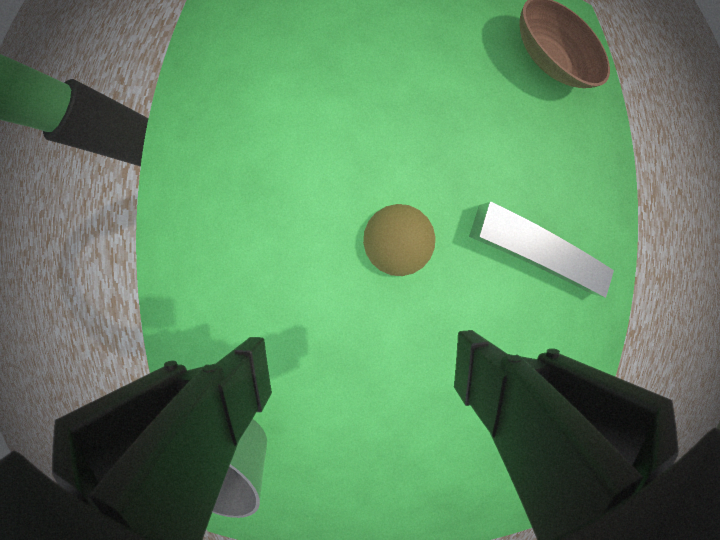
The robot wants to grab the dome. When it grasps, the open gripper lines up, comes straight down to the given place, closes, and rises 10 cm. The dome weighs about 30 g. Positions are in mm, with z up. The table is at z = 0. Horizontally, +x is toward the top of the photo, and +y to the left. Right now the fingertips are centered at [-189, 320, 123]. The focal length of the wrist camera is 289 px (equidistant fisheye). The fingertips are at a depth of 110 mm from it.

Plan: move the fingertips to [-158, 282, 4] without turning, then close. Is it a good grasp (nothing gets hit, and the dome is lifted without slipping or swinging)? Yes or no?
Yes
